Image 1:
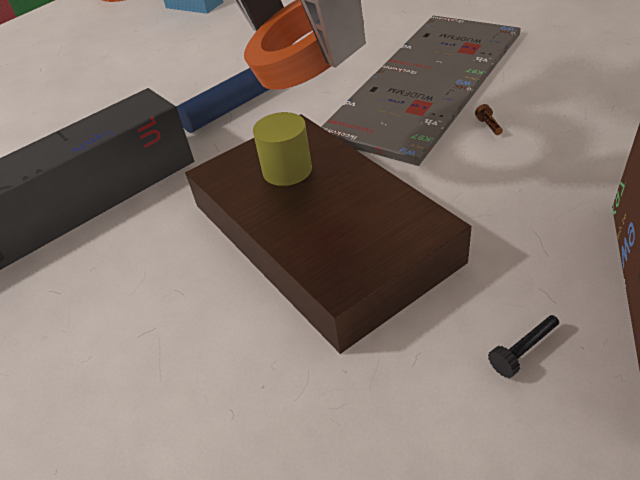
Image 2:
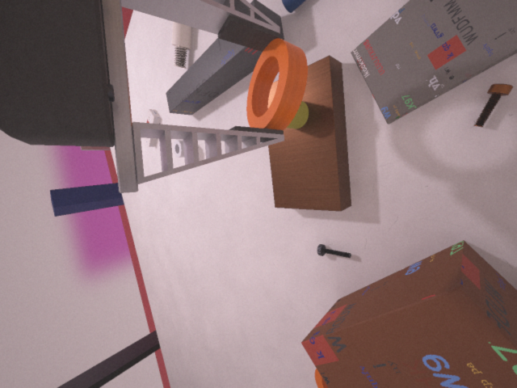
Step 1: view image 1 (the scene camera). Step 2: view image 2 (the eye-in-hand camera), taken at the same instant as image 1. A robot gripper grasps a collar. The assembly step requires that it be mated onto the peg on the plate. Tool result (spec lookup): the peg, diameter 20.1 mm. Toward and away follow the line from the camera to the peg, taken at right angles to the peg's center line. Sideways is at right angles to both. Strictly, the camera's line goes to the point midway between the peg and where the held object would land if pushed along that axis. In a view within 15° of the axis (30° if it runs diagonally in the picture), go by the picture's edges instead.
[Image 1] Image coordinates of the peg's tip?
[278, 126]

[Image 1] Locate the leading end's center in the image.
[310, 49]

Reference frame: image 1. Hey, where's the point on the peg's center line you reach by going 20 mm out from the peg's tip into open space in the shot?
[269, 78]

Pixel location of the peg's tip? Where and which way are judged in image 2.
[279, 111]

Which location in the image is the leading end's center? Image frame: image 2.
[281, 93]

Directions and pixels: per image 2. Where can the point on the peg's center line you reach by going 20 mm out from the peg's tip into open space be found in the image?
[259, 108]

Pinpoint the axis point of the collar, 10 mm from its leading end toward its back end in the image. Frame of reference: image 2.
[265, 88]

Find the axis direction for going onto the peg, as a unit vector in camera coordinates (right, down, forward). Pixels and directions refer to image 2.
[0.70, -0.16, 0.70]

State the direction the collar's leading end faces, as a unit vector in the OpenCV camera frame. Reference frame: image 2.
[0.89, 0.07, 0.45]

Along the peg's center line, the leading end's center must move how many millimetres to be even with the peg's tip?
22.7 mm

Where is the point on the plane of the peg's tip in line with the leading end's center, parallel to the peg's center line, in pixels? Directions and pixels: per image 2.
[304, 99]

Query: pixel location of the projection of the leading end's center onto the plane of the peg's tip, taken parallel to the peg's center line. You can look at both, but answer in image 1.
[317, 104]

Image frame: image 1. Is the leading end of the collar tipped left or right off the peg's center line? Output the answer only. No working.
Right

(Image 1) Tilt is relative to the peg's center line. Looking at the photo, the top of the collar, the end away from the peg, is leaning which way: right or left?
left

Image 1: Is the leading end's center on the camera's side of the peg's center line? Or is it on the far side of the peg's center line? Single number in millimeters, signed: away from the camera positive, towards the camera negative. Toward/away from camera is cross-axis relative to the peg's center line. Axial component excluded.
11.5

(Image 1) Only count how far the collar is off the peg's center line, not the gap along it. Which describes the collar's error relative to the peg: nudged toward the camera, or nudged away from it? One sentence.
It's nudged away from the camera.

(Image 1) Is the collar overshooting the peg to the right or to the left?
right

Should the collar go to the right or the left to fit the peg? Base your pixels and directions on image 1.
It should go to the left.

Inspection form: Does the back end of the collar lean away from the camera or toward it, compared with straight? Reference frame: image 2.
The back end leans 22° away from the camera.
